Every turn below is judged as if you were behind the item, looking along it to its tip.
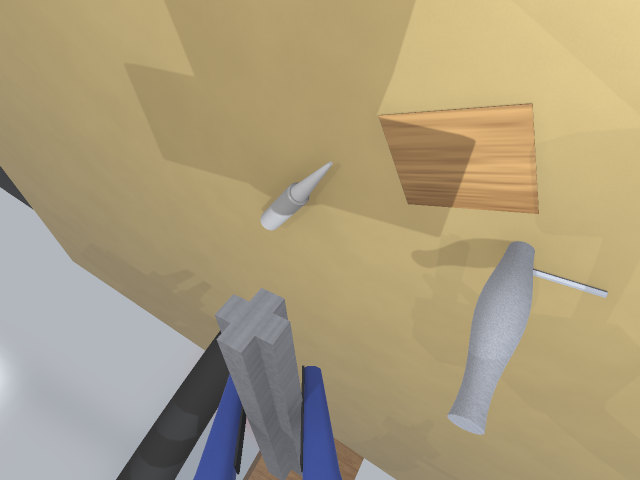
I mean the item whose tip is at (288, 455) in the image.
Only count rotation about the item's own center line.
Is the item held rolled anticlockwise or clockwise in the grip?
Clockwise
